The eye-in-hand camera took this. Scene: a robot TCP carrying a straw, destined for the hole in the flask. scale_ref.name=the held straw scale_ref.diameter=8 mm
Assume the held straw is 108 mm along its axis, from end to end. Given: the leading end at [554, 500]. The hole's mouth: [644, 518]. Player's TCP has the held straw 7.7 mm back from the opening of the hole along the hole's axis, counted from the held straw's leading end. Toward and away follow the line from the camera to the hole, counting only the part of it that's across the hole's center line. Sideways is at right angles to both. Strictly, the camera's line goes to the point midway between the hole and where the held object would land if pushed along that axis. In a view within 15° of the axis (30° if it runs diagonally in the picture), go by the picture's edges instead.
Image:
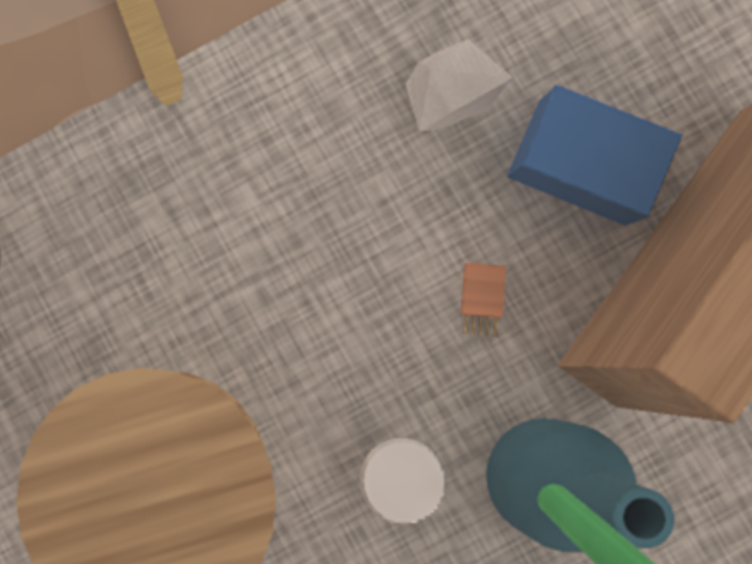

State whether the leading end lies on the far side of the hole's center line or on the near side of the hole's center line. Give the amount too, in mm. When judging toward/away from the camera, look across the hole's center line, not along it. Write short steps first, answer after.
Leading end at [554, 500], hole at [644, 518]
Gap along the axis ≈ 7.7 mm
Pushed straight in, it lands at [544, 495]
Its miss has a component of 100.6 px to the near side
Scale that way ≈ 4.04 px/mm
Offset = 100.6 / 4.04 = 24.9 mm
Answer: Near side, 24.9 mm
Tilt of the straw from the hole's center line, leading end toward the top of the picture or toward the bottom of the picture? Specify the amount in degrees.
Up, 5 degrees
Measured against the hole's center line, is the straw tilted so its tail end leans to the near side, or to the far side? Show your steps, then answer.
If it were straight, the straw would be seen about 19° from end-on
It's seen about 17° from end-on
Its tail end leans 19 - 17 = 2° to the near side, so its leading end points to the far side
Answer: Near side
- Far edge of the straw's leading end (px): [569, 506]
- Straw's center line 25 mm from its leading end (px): [580, 524]
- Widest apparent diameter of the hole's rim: 44 px
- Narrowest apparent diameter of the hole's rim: 41 px
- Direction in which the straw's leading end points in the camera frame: [0.15, 0.02, 0.99]
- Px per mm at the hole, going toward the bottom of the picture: 3.9
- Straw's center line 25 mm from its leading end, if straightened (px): [589, 516]
